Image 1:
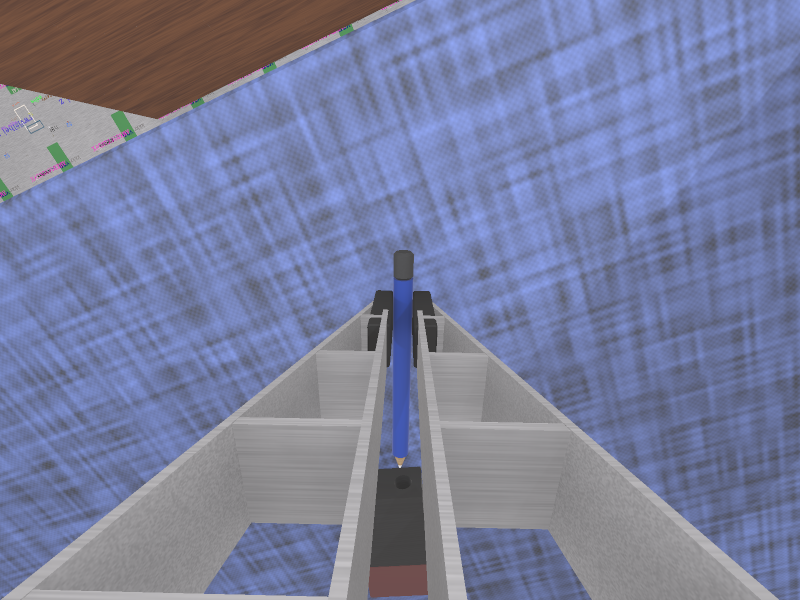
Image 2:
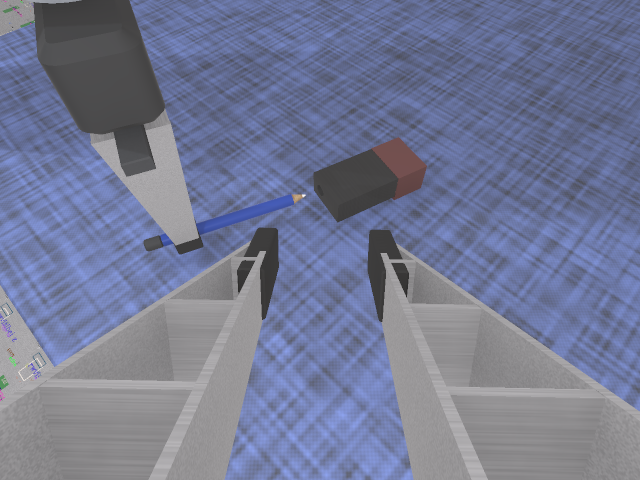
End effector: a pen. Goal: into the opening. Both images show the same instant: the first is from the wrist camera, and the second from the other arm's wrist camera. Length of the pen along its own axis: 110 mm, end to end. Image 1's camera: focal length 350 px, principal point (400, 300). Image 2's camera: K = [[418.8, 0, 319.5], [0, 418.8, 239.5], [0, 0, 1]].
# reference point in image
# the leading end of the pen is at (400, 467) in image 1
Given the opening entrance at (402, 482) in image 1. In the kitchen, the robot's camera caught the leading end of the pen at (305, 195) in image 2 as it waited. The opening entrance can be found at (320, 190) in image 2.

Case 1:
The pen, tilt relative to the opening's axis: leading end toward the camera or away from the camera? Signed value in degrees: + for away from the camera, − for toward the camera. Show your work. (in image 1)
If it were straight, the pen would be seen about 45° from end-on
It's seen about 44° from end-on
Its rear end leans 45 - 44 = 1° toward the camera, so its leading end points away from the camera
Answer: 1
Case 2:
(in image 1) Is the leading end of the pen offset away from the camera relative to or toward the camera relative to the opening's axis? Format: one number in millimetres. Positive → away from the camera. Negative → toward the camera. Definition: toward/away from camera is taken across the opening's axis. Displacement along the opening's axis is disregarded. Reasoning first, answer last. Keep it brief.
Image 1: leading end at (400, 467), opening at (402, 482)
Image 2: leading end at (305, 195), opening at (320, 190)
Let g be the gap along the axis, d the offset away from image 1's camera, and s the offset to the right in image 1
s ≈ -0.6 mm
In image 1 it looks 6.6 mm out along the axis: 0.68 g + 0.73 d = 6.6
In image 2 it looks 10.7 mm out along the axis: 0.95 g + 0.23 d + 0.22 s = 10.7
Solving: g = 11.9 mm, d = -2.0 mm
Answer: -2.0
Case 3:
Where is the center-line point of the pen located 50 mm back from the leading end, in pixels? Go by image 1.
(401, 381)
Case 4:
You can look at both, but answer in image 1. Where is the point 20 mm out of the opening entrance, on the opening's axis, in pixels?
(399, 451)
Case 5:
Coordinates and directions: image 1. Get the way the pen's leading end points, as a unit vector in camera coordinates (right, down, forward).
[-0.01, 0.94, 0.35]
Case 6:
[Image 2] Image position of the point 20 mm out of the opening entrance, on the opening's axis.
(295, 201)
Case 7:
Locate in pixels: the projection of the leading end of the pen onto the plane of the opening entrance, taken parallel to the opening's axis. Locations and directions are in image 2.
(320, 188)
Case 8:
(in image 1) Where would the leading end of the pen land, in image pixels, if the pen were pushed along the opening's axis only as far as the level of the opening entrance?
(402, 485)
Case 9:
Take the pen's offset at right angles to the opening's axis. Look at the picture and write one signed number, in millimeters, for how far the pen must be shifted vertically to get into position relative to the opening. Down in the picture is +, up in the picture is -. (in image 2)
+1.1 mm
